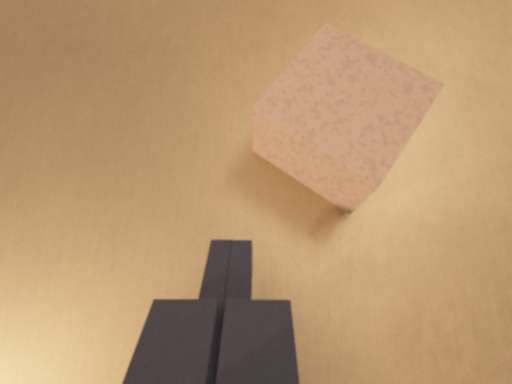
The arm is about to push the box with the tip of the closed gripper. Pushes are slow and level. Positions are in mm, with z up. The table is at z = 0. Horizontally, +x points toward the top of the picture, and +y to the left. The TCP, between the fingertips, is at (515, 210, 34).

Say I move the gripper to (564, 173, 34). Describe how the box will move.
It slides along with almost no turn.
